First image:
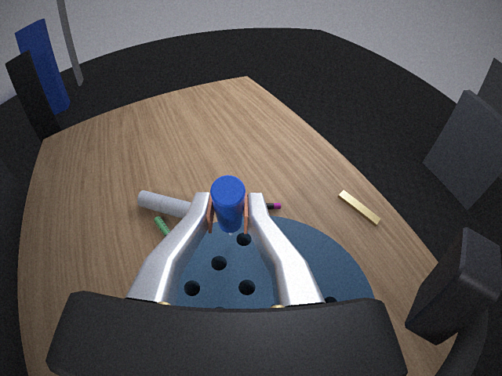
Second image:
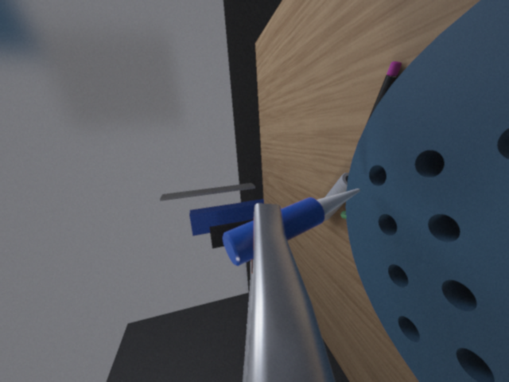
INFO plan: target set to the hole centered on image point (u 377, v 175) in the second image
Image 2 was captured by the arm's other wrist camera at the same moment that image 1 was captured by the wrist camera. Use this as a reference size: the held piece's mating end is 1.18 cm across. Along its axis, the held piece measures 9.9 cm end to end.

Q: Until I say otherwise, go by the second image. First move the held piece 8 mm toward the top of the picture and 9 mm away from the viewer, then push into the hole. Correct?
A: No. That move goes the wrong way. Swing the held piece's rear end 11 degrees toward the top of the picture and 12 degrees away from the viewer, pivoting on its leading end. Shift the held piece 8 mm toward the top of the picture and 9 mm toward the viewer. Then slide it straight in.
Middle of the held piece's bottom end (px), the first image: (231, 234)
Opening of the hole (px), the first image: (243, 239)
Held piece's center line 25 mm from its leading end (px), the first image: (230, 227)
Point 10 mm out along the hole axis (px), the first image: (244, 234)
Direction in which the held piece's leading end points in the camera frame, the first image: [-0.07, 0.41, 0.91]
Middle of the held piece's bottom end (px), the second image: (358, 190)
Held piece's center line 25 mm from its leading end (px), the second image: (334, 201)
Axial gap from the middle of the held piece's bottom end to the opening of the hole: 9 mm
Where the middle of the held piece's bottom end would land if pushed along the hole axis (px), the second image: (369, 188)
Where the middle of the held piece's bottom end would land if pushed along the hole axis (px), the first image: (231, 238)

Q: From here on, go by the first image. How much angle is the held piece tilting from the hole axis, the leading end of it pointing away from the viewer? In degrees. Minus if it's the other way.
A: 16

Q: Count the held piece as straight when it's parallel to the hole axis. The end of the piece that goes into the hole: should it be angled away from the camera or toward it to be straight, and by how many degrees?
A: Toward the camera, 16°
